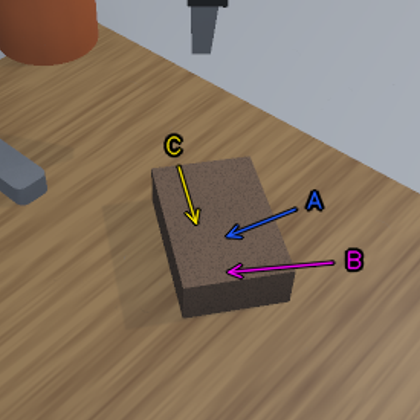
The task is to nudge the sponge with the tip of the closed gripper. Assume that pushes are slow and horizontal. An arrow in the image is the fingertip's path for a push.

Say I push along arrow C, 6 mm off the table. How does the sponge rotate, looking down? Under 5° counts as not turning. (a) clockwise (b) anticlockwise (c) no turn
b

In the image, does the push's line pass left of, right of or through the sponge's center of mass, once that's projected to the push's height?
Left of it

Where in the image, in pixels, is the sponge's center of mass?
(218, 232)

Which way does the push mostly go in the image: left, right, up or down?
down
